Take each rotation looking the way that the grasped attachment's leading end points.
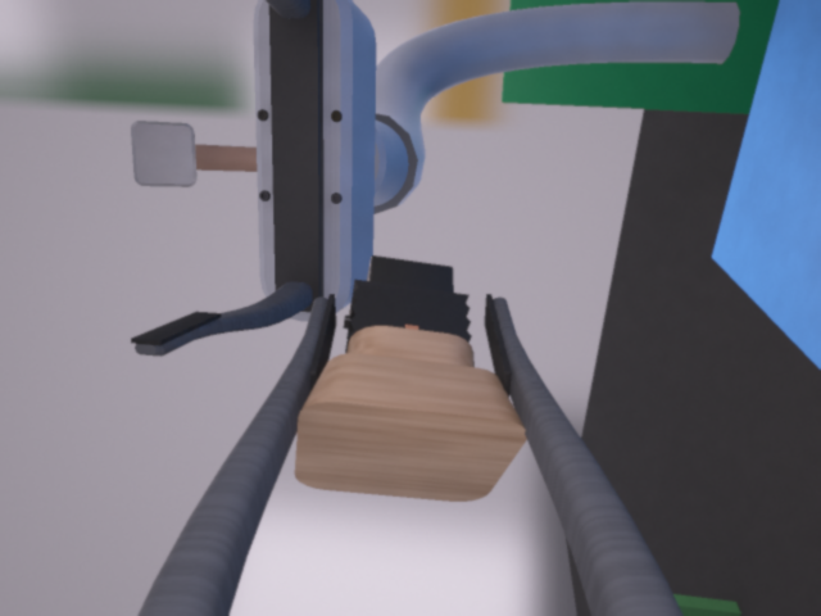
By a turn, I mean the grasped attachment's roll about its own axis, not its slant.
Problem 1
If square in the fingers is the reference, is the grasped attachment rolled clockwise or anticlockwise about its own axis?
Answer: clockwise

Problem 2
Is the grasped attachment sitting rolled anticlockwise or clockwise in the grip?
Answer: clockwise
